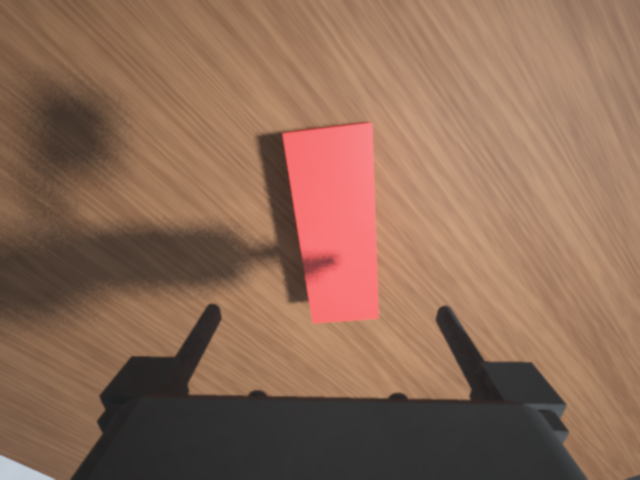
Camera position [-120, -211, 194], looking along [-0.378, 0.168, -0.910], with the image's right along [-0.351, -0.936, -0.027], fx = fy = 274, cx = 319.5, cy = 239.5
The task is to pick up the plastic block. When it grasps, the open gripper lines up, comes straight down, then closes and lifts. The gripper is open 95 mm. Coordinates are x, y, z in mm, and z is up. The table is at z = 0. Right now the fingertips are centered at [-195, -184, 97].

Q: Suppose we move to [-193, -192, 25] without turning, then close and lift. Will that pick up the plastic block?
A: Yes

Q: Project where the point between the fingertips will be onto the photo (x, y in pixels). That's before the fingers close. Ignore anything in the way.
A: [338, 237]
